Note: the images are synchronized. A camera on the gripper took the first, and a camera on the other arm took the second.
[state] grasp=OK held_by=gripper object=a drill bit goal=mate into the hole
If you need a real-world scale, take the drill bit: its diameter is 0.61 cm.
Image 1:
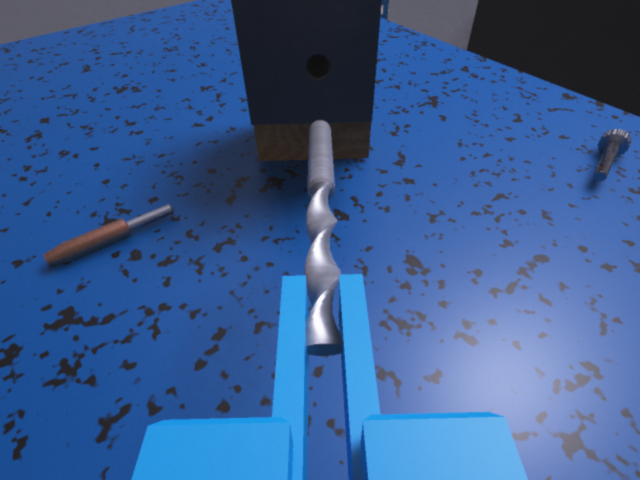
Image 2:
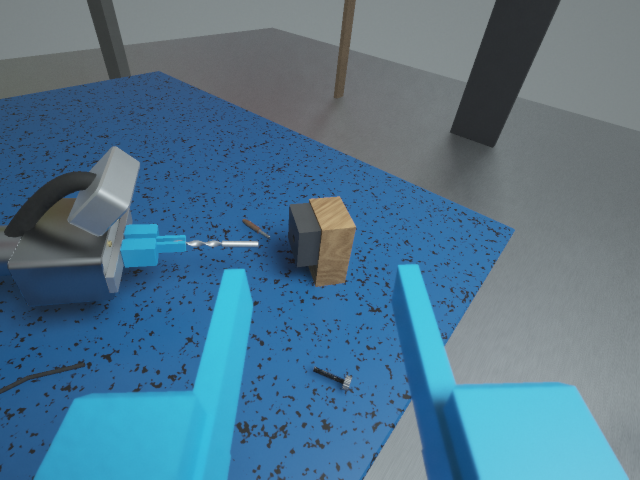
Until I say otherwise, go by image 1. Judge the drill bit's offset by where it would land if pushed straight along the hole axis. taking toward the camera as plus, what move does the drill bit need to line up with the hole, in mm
+2.7 mm

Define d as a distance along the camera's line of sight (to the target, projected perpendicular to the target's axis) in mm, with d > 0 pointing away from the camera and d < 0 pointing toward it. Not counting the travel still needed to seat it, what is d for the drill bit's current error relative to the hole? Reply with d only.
2.7

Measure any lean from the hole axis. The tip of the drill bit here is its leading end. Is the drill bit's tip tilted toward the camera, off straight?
No.

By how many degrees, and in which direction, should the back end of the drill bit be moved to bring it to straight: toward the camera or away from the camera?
9.0°, away from the camera

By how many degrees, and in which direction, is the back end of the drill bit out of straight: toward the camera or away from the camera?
9.0°, toward the camera
